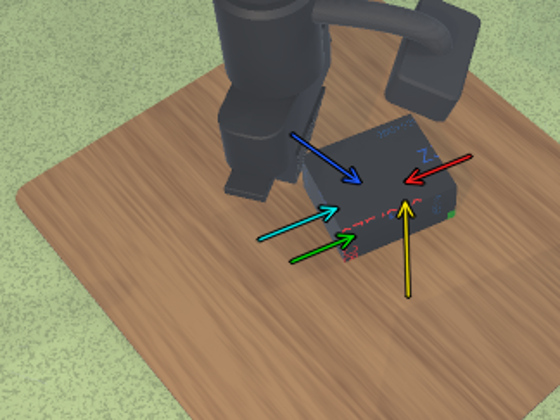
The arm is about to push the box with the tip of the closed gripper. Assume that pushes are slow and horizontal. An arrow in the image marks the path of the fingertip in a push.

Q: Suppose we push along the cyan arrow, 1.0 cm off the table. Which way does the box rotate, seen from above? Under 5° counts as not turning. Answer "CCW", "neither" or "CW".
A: neither
